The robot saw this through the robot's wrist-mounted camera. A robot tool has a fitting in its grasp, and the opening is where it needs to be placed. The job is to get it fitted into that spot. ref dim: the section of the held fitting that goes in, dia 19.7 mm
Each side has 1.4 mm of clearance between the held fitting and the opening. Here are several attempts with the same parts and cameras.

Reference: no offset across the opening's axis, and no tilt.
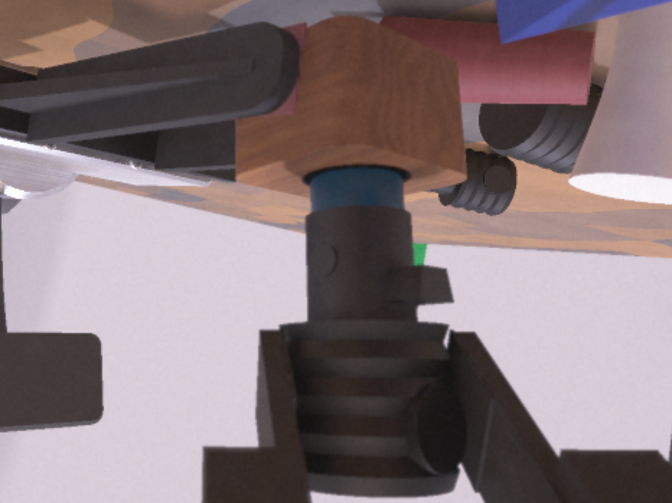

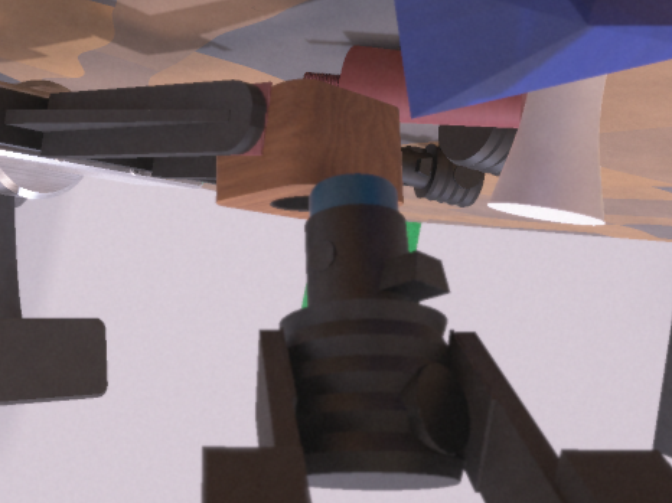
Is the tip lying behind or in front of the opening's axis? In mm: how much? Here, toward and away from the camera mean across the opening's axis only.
26 mm in front

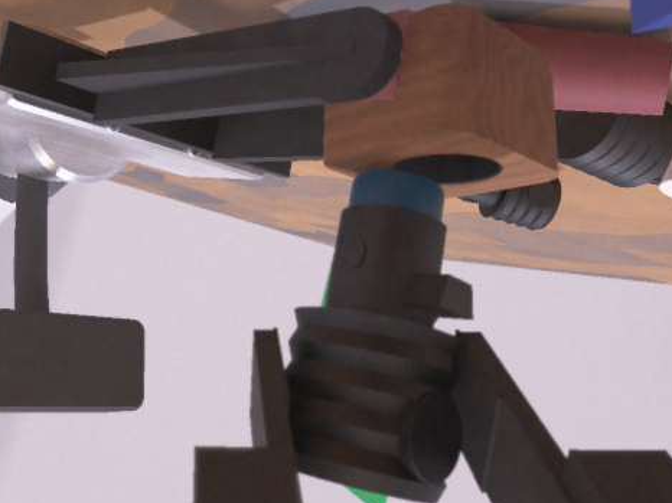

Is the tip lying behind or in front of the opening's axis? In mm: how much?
0 mm

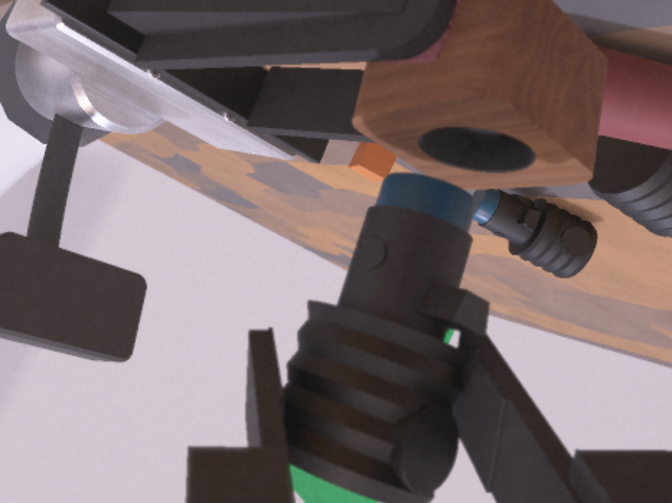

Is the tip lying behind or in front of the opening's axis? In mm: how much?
4 mm behind

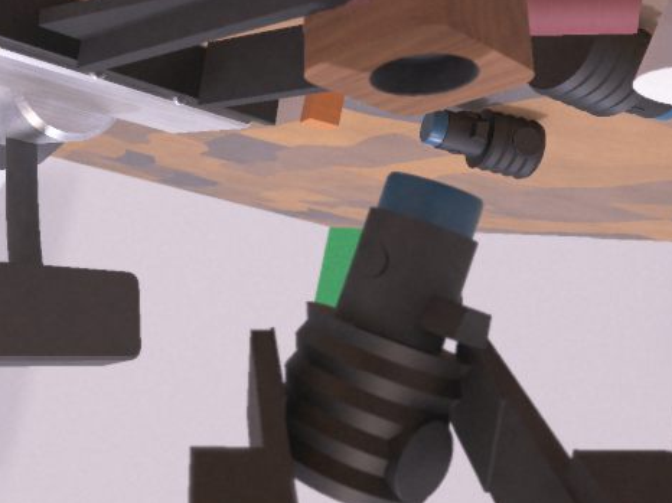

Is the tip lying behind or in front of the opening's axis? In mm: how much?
4 mm in front

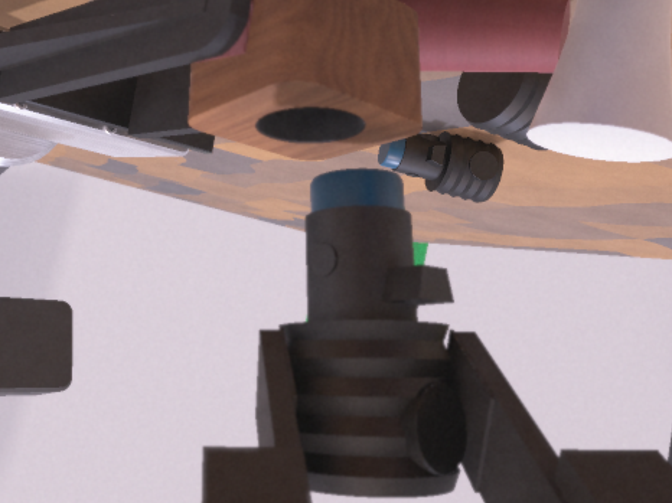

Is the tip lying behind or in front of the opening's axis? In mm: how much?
6 mm behind

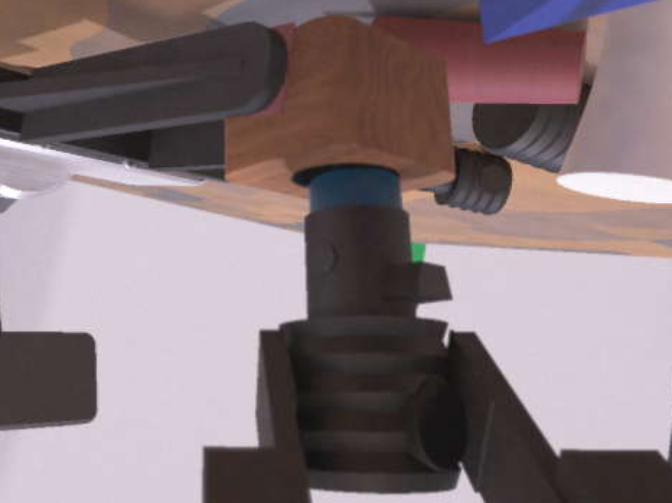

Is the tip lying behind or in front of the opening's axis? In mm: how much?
2 mm behind

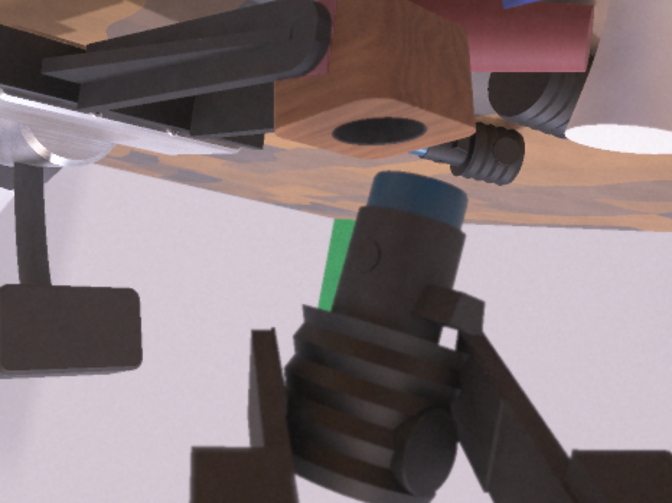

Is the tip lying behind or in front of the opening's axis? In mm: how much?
23 mm in front
